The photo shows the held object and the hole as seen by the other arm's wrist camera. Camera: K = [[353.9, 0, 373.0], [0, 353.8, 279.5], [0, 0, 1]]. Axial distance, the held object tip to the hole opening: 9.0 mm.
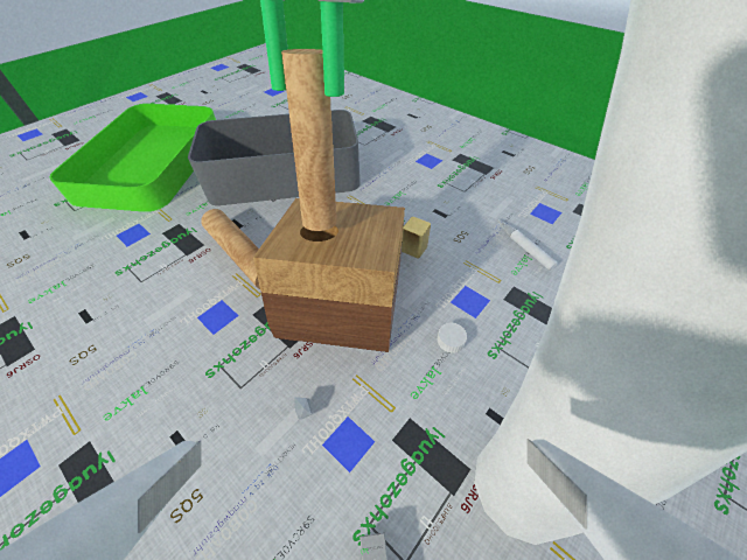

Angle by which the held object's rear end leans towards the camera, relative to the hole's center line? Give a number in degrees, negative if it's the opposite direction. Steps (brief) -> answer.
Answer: If it were straight, the held object would be seen about 61° from end-on
It's seen about 61° from end-on
Its rear end leans 61 - 61 = 0°
Answer: 0

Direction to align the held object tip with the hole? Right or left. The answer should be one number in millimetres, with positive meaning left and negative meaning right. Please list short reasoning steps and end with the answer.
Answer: Tip at [319, 222], hole at [319, 231]
Gap along the axis ≈ 9.0 mm
Pushed straight in, it lands at [320, 231]
Its miss has a component of 1.2 px right
Scale that way ≈ 1.14 px/mm
Offset = 1.2 / 1.14 = 1.1 mm
Answer: 1.1

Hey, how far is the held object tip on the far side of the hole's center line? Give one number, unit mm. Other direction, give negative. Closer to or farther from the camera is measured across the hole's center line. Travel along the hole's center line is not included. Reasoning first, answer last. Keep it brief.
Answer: Tip at [319, 222], hole at [319, 231]
Gap along the axis ≈ 9.0 mm
Pushed straight in, it lands at [320, 231]
Its miss has a component of 0.2 px farther from the camera
Scale that way ≈ 0.58 px/mm
Offset = 0.2 / 0.58 = 0.3 mm
Answer: 0.3
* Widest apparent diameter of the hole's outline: 38 px
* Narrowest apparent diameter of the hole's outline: 19 px
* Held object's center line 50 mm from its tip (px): [314, 165]
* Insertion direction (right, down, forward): [-0.02, 0.78, 0.62]
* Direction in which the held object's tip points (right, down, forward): [-0.02, 0.78, 0.62]
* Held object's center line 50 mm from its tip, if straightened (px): [315, 165]
